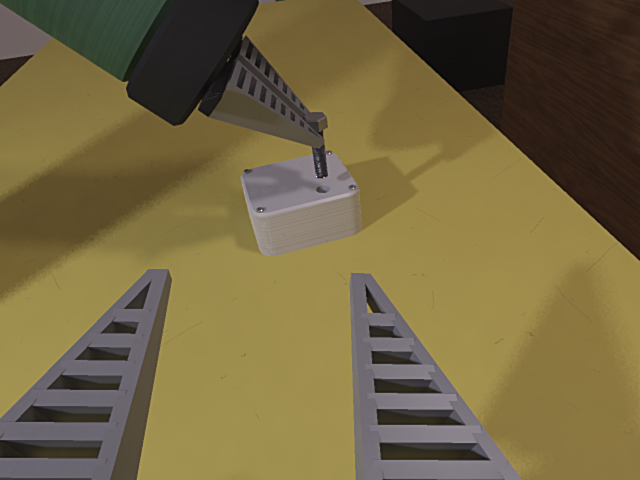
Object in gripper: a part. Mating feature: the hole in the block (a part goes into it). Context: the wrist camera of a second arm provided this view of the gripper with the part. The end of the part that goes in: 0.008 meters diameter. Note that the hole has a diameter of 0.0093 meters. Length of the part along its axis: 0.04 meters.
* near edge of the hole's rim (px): [323, 193]
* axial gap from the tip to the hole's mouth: 9.5 mm
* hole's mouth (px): [323, 189]
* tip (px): [321, 175]
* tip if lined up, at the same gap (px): [321, 176]
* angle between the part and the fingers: 45°
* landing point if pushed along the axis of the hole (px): [323, 188]
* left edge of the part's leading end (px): [315, 176]
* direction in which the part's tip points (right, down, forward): [0.10, 0.79, 0.60]
